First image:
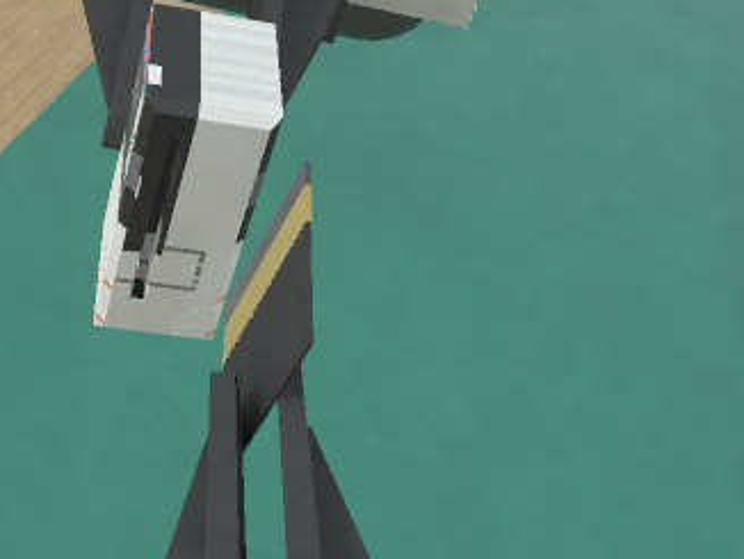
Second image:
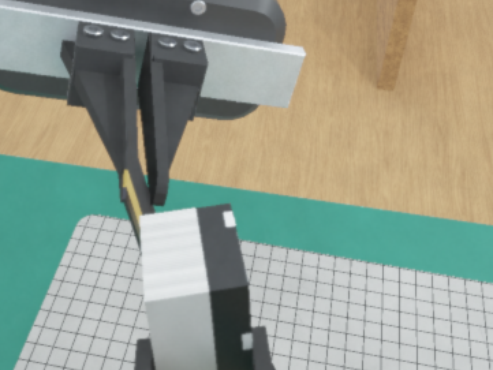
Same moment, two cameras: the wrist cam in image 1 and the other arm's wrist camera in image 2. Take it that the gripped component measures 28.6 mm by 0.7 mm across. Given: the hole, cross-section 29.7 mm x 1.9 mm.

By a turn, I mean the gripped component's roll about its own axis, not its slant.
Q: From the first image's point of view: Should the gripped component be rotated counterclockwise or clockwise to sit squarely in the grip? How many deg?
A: counterclockwise, 25 deg

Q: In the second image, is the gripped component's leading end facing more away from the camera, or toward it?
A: toward
